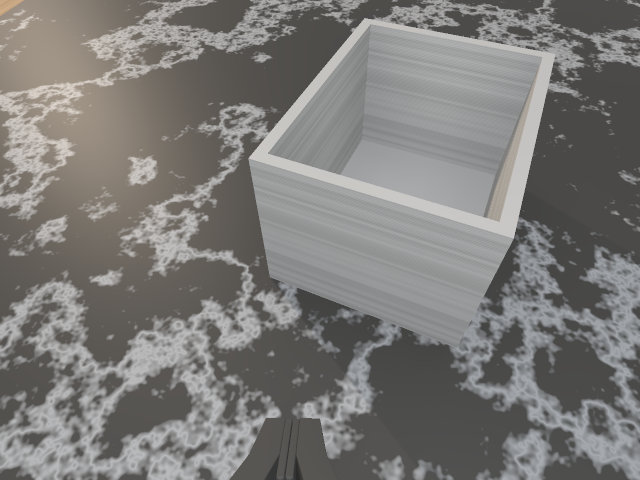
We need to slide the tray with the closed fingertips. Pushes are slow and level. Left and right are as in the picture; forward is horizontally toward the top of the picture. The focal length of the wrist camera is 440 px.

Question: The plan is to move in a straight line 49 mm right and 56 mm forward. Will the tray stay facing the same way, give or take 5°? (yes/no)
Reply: no
